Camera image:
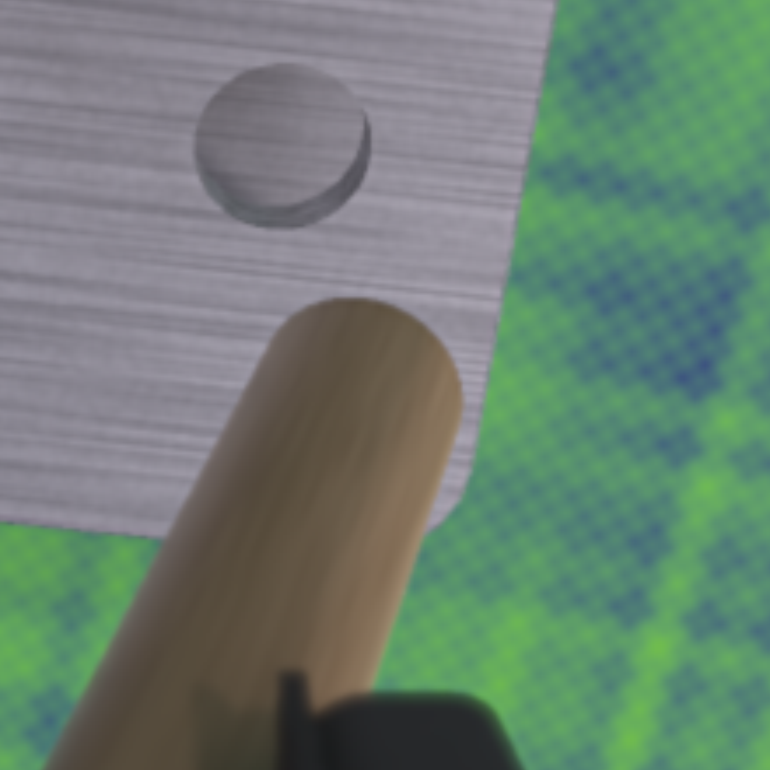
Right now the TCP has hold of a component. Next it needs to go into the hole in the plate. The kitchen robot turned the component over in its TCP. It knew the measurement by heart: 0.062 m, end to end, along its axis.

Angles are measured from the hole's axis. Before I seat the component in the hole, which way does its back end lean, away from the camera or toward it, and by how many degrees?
Toward the camera, by 5 degrees.
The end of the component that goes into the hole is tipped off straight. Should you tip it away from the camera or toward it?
toward
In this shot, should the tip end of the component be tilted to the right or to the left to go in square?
It should be tilted to the left.
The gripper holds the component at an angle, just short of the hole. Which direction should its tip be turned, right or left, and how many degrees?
Left, 17 degrees
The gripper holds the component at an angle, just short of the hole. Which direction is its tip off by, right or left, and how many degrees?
Right, 17 degrees
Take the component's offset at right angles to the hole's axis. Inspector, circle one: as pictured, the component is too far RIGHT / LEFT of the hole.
Right
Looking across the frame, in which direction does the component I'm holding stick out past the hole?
To the right.
